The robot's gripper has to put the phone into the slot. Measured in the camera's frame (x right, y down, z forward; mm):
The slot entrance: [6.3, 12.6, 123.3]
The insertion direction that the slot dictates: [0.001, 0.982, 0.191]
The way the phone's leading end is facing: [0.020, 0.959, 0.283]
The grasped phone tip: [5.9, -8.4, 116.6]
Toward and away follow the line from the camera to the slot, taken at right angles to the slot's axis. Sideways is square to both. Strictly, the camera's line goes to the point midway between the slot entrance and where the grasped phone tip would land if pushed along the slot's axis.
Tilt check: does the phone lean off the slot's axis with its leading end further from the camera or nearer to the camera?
Further
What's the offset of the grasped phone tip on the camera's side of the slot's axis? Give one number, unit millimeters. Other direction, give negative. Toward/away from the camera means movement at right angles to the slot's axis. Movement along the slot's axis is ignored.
2.6
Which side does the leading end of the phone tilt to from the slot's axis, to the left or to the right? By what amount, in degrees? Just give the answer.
Right, 1 degree
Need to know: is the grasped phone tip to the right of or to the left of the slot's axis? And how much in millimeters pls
Left, 0.3 mm
